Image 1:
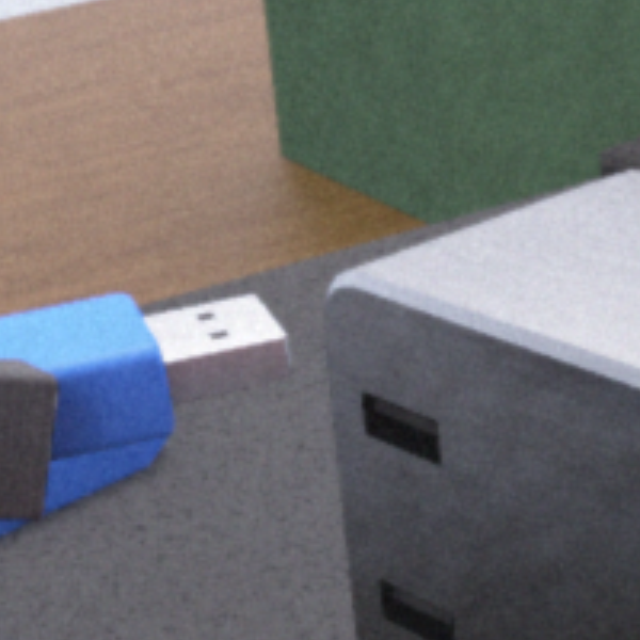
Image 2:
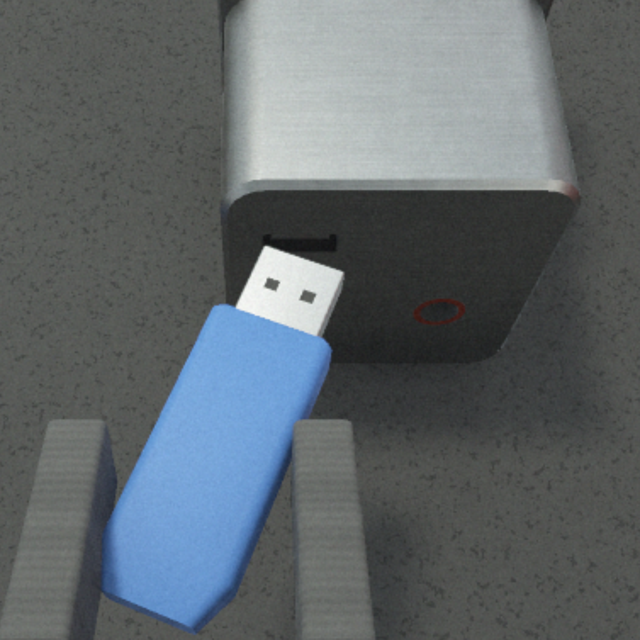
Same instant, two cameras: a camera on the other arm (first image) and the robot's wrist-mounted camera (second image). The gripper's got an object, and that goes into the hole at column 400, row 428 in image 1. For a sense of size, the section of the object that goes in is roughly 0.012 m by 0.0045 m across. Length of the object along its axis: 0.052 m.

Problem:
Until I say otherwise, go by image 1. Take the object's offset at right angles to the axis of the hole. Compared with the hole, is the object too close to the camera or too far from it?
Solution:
Too close
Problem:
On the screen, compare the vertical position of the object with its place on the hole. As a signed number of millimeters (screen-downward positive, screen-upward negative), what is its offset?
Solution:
-12.7 mm
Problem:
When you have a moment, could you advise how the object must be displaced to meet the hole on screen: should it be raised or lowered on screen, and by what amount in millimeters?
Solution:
Lowered, 12.7 mm
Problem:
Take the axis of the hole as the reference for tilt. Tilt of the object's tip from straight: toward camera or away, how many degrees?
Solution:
Toward, 20°
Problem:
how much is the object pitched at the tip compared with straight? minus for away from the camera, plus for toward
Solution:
+20°
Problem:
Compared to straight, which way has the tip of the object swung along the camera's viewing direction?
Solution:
Toward the camera
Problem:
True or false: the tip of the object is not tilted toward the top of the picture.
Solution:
True
